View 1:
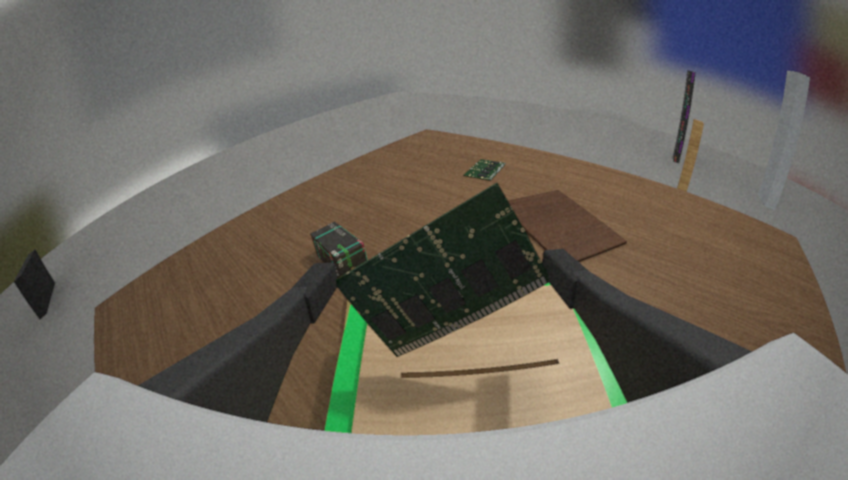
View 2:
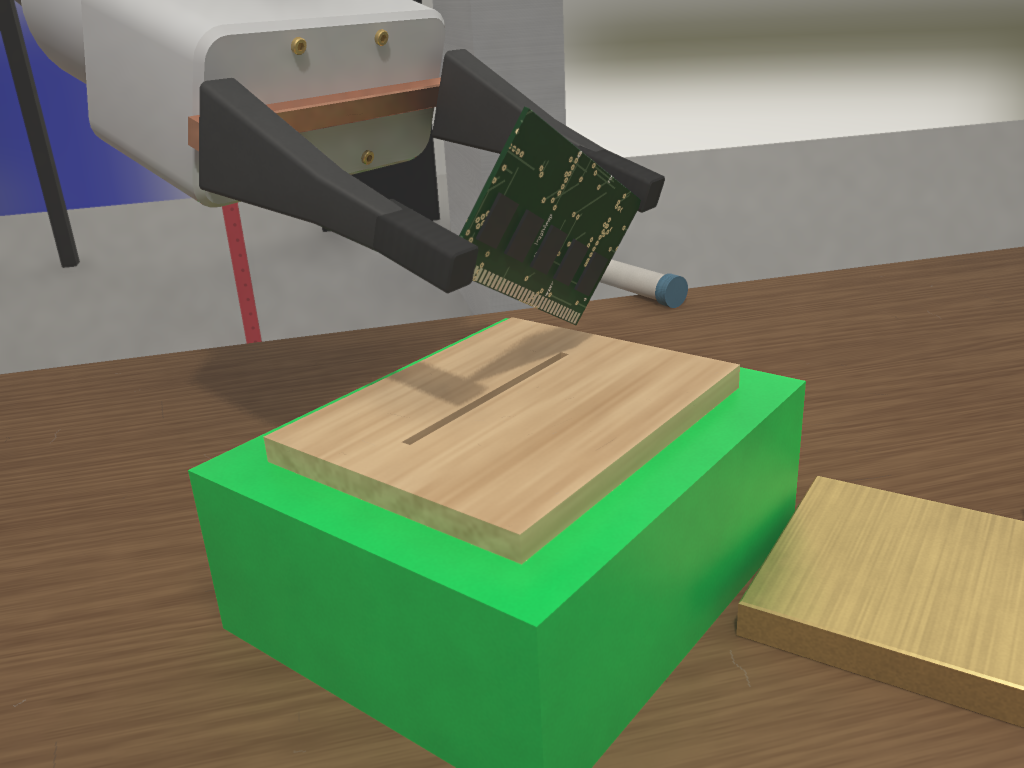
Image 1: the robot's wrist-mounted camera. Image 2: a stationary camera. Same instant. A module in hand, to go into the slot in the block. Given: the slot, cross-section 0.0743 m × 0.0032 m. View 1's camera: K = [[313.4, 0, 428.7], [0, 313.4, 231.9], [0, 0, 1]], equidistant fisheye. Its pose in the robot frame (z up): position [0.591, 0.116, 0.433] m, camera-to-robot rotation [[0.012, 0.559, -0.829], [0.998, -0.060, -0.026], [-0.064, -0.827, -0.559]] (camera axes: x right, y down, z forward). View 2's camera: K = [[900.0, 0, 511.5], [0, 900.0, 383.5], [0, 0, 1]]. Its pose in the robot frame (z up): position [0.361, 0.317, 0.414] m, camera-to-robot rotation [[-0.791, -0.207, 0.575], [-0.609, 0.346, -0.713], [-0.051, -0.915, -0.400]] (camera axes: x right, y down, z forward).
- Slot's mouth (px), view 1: [482, 371]
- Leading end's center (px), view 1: [469, 323]
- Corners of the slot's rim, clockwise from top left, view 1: [400, 372], [557, 358], [559, 363], [400, 378]
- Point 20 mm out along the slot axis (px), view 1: [485, 346]
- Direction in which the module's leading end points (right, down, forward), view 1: [0.55, 0.80, 0.24]
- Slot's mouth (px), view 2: [493, 393]
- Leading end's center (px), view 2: [517, 300]
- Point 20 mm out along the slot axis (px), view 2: [489, 330]
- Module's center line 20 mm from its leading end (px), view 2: [550, 236]
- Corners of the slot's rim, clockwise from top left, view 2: [401, 442], [560, 352], [568, 354], [410, 444]
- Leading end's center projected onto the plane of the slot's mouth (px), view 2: [522, 391]
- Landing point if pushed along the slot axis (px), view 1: [468, 360]

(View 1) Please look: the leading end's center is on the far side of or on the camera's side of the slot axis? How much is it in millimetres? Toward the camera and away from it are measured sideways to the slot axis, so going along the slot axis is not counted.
5.1 mm to the far side

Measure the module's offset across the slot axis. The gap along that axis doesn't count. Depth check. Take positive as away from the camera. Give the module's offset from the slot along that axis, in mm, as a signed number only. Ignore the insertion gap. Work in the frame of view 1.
+5.1

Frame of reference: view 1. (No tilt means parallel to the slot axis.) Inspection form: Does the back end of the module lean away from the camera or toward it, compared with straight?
The back end leans 11.5° away from the camera.

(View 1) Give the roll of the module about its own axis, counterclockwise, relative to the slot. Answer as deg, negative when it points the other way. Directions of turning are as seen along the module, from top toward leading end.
0.0

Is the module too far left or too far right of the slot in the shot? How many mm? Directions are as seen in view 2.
Right, 8.6 mm

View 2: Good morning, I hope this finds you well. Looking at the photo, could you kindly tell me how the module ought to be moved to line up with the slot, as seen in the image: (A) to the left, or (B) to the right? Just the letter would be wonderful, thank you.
A

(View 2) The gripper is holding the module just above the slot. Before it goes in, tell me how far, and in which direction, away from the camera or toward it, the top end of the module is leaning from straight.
14.6 degrees, away from the camera
